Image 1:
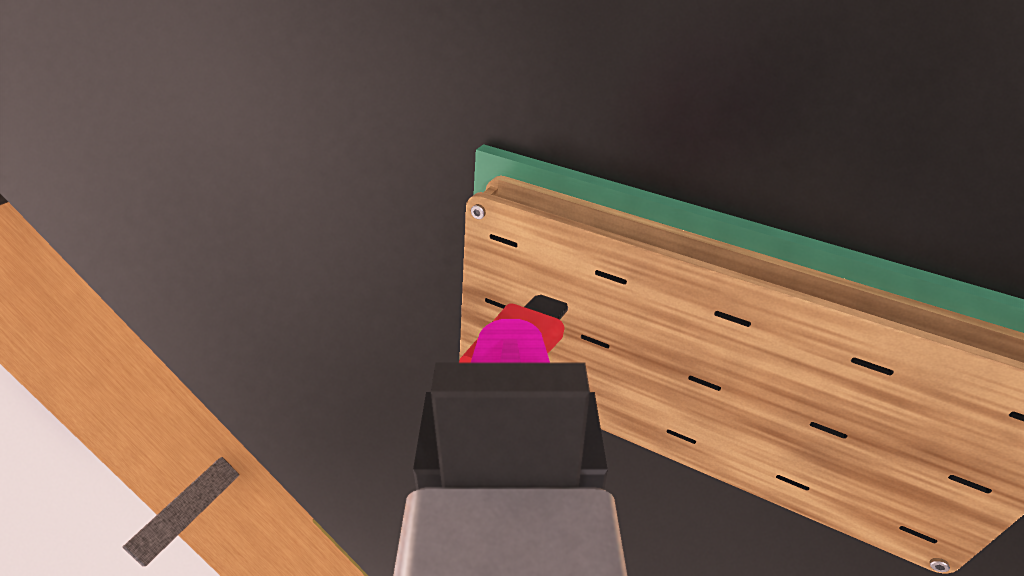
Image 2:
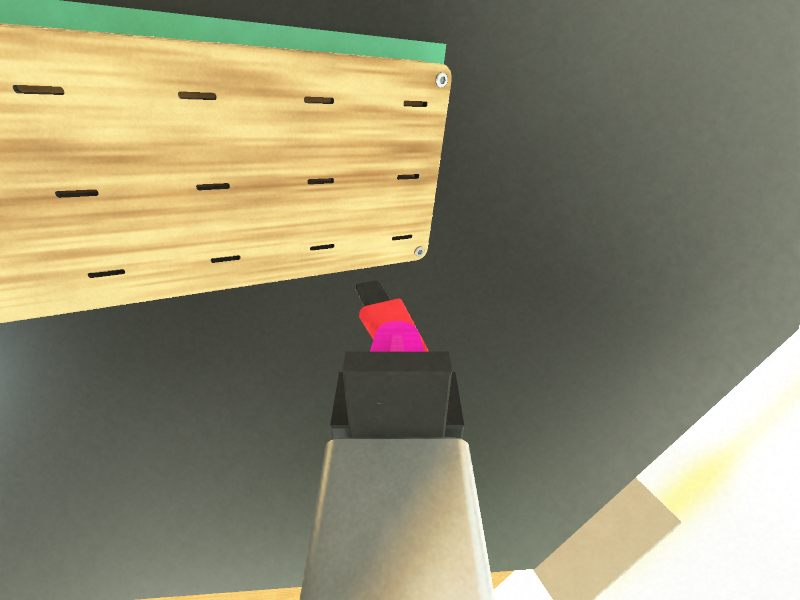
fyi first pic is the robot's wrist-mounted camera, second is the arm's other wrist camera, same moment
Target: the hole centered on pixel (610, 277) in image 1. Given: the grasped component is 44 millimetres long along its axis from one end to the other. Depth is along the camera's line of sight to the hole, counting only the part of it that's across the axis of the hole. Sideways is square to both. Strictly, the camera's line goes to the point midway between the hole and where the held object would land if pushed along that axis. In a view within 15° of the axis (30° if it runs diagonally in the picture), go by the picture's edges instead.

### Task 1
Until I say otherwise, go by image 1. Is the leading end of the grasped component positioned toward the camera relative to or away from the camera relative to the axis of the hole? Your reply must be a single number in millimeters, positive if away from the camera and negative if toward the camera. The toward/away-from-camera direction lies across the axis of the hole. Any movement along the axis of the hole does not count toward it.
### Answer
-2
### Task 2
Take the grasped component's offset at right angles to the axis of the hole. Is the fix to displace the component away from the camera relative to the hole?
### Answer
Yes
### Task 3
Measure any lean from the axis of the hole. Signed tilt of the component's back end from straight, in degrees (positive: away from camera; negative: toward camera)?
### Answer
-10°
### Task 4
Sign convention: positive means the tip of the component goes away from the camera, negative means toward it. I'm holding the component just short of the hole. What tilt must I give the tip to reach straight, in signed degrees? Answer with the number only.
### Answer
-10
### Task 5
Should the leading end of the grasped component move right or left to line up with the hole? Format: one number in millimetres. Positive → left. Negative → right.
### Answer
-11
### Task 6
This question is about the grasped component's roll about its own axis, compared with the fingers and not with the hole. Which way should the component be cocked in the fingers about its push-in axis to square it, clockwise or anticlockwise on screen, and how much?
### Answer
anticlockwise, 3°
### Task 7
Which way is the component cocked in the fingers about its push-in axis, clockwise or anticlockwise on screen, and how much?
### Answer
clockwise, 3°
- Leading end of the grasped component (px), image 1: (553, 300)
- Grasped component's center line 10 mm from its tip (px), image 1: (540, 314)
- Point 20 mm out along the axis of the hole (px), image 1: (590, 310)
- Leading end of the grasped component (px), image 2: (366, 283)
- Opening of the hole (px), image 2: (322, 247)
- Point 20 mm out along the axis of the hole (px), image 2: (336, 267)
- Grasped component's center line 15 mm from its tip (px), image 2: (380, 308)
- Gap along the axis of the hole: 28 mm
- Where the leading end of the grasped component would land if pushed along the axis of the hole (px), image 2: (343, 254)
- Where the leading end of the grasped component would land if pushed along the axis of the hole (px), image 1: (584, 255)
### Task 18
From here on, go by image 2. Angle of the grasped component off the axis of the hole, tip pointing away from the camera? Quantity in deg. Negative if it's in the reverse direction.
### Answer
-9
